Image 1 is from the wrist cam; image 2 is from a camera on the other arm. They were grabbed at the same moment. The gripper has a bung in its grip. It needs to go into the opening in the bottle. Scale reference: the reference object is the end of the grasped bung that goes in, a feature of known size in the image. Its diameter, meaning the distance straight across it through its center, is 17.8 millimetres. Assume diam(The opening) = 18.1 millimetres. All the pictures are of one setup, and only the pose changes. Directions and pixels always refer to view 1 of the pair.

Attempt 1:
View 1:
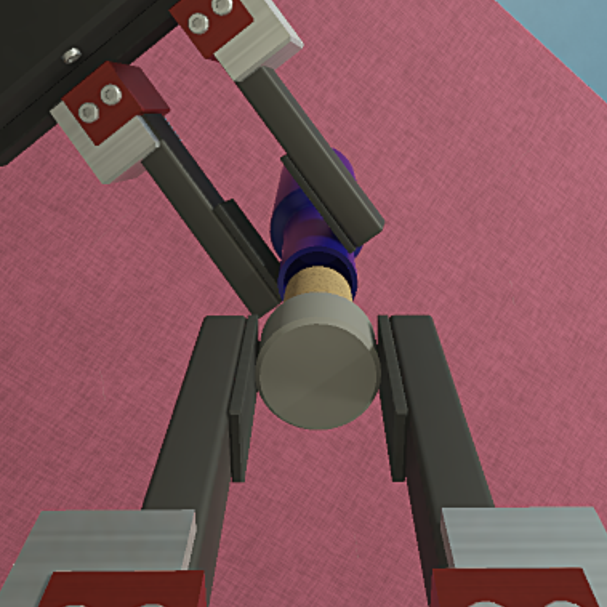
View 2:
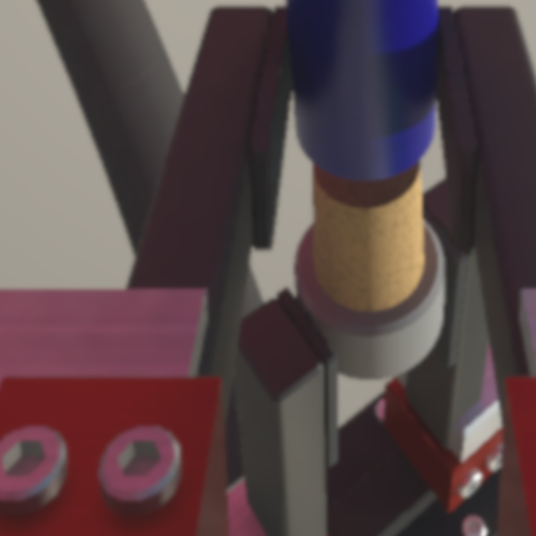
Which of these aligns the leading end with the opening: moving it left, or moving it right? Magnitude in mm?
0.0 mm
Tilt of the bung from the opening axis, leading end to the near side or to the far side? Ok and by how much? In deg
0.0°
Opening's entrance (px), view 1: (317,283)
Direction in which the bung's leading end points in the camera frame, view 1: [-0.01, -0.22, 0.97]

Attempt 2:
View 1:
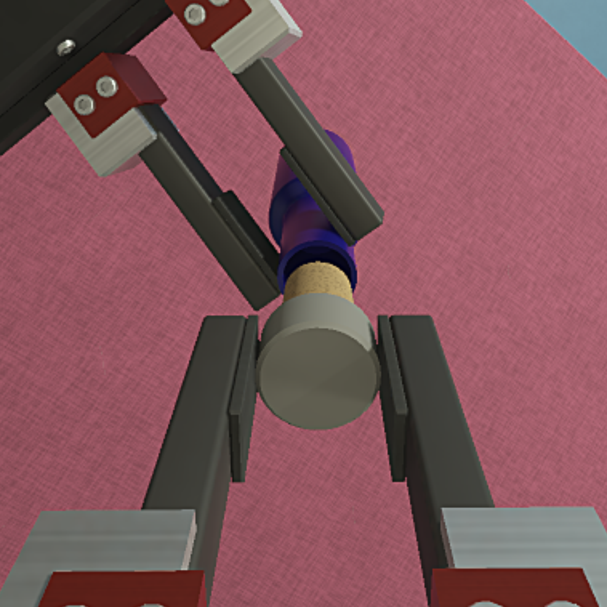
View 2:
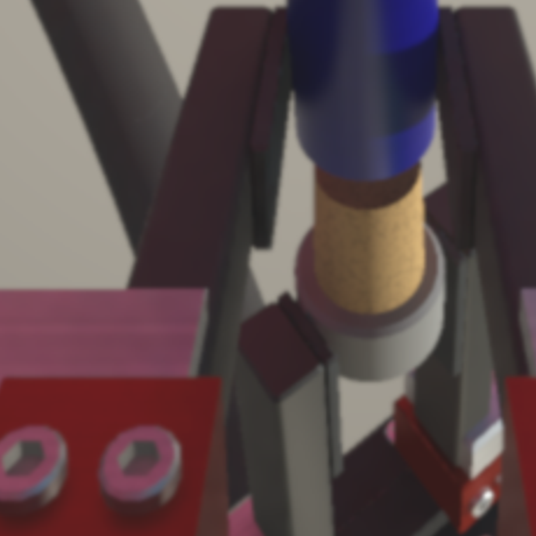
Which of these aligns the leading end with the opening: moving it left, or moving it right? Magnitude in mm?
0.1 mm left
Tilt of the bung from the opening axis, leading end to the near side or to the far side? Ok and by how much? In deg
0.0°
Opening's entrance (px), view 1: (317,277)
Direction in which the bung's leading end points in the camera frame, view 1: [-0.01, -0.27, 0.96]

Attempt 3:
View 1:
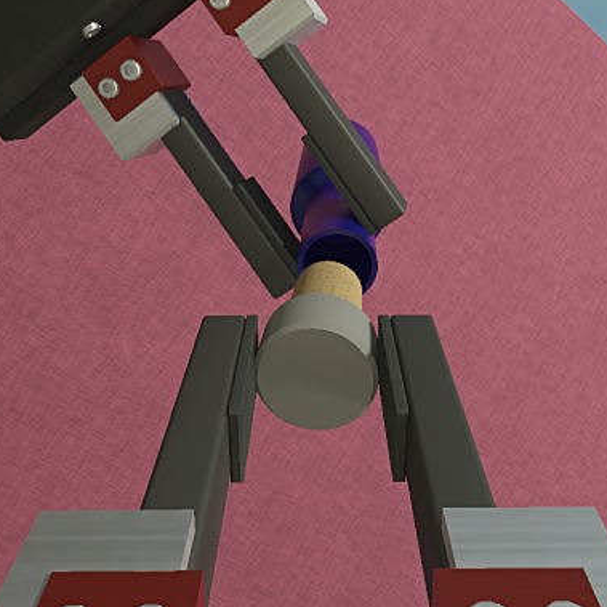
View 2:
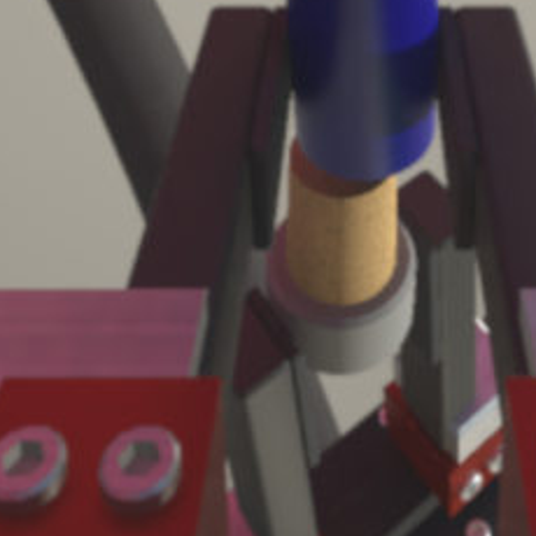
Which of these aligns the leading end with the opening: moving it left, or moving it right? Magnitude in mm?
2.1 mm right
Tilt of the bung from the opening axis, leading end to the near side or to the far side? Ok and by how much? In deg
0.4° to the near side
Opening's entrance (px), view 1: (337,266)
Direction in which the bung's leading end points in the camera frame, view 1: [0.08, -0.28, 0.96]
